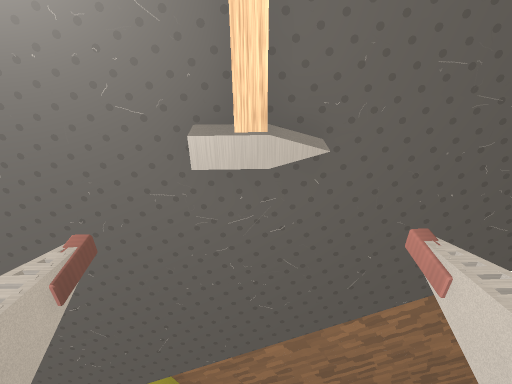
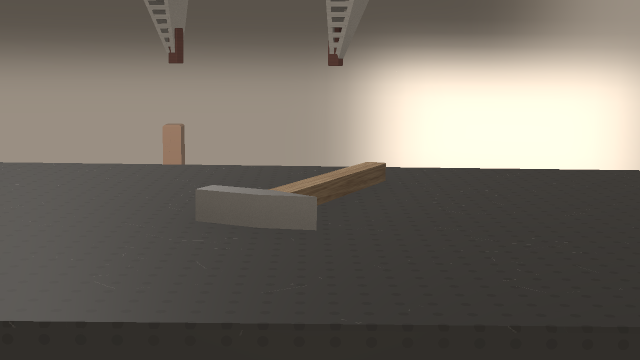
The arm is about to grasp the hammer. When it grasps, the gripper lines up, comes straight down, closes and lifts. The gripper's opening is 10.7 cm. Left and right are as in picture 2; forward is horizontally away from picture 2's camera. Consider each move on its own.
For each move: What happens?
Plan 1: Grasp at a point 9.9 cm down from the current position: It's held firmly, and lifts cleanly.
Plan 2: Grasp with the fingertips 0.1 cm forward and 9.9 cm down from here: It's held firmly, and lifts cleanly.
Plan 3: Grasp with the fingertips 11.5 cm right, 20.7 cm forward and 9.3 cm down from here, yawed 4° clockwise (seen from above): The fingers miss it, and close on air.
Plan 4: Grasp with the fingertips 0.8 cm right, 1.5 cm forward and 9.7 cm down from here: It's held firmly, and lifts cleanly.
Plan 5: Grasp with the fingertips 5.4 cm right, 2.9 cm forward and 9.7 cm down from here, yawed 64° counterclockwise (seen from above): A finger hits the hammer on the way in.
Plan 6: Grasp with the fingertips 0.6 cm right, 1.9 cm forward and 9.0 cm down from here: It's held firmly, and lifts cleanly.
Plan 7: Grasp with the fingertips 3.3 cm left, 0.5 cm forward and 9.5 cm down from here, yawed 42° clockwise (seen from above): A finger catches its edge, and pushes it aside.
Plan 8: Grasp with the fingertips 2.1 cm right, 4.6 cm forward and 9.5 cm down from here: It's held firmly, and lifts cleanly.
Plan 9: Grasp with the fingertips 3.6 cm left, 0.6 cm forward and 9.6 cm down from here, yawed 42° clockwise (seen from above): It slips out as the fingers close.
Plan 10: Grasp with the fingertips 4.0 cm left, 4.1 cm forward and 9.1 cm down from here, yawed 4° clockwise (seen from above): A finger hits the hammer on the way in.
